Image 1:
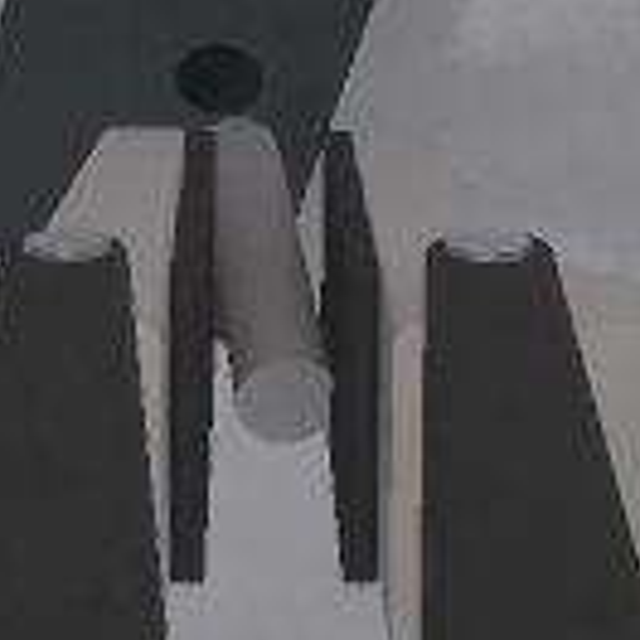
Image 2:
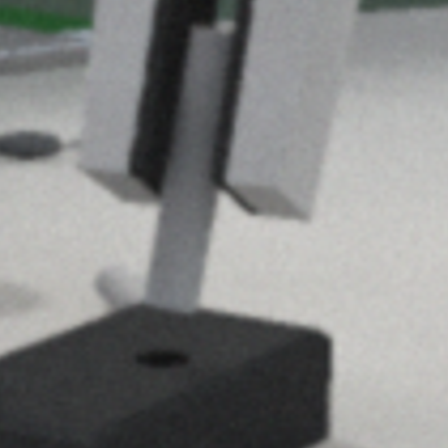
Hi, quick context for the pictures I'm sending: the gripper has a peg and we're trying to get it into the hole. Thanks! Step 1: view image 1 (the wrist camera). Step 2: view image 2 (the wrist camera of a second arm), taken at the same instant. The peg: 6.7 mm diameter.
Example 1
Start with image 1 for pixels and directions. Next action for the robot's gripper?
Swing the peg's tail end 7 degrees left and 9 degrees farther from the camera, pivoting on its tip. Shift the peg 1.7 mm left and 1.9 mm closer to the camera. Then push it straight in.
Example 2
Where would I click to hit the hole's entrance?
(219, 79)
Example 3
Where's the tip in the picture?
(235, 155)
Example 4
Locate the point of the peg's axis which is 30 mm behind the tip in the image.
(281, 371)
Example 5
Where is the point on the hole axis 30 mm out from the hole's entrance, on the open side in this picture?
(204, 329)
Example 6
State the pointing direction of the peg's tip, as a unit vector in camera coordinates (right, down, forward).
[-0.10, -0.40, 0.91]
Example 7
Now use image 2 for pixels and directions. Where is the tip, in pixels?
(169, 305)
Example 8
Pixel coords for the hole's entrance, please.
(161, 358)
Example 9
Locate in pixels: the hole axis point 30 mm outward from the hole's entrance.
(164, 116)
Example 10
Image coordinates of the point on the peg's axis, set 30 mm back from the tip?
(215, 59)
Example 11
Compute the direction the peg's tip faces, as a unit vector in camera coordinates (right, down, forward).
[-0.18, 0.98, 0.11]
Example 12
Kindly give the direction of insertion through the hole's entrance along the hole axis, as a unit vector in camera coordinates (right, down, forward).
[-0.02, 0.97, 0.23]
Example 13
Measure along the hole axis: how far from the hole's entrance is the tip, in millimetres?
7.4 mm
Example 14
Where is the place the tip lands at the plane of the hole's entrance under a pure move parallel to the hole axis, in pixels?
(169, 364)
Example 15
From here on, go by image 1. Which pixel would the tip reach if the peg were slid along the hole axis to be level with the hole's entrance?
(238, 100)
